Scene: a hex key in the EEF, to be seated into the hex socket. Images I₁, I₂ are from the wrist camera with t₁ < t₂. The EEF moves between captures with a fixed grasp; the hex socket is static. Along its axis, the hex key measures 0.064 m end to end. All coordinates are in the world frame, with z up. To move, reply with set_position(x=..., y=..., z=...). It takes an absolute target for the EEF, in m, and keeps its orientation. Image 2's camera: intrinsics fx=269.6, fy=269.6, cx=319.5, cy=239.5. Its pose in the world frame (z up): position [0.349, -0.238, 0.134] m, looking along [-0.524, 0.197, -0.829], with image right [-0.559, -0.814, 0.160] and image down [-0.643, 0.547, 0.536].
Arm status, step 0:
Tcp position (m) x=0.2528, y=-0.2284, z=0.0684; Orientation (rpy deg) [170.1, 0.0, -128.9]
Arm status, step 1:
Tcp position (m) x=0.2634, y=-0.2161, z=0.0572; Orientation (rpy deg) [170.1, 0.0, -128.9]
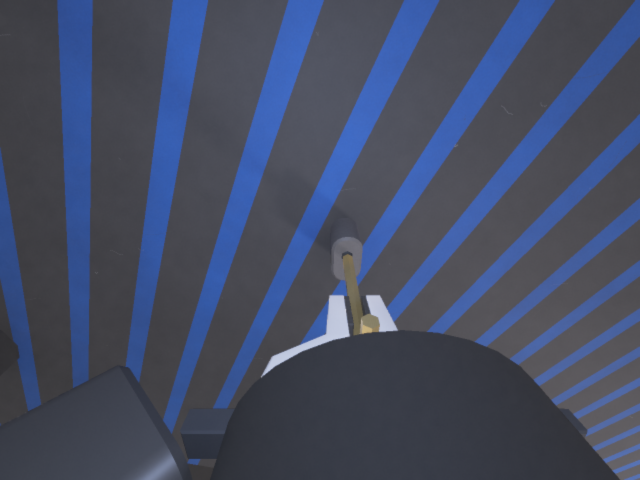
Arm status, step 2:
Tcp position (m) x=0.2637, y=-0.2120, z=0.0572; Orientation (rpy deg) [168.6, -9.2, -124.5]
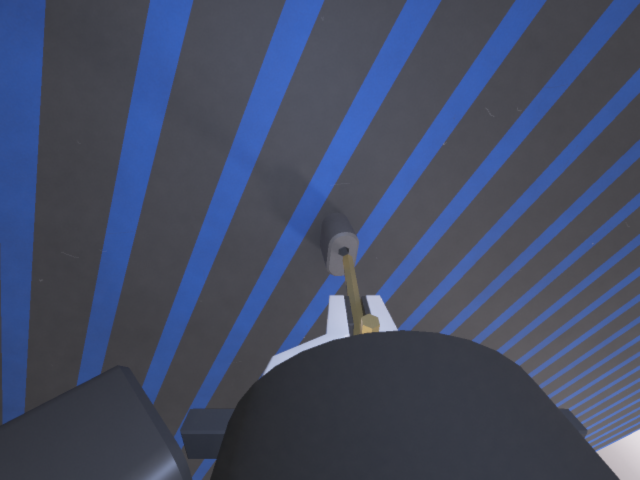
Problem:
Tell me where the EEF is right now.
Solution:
x=0.2637, y=-0.2120, z=0.0572
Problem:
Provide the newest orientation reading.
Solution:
[168.6, -9.2, -124.5]
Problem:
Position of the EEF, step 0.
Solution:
x=0.2528, y=-0.2284, z=0.0684
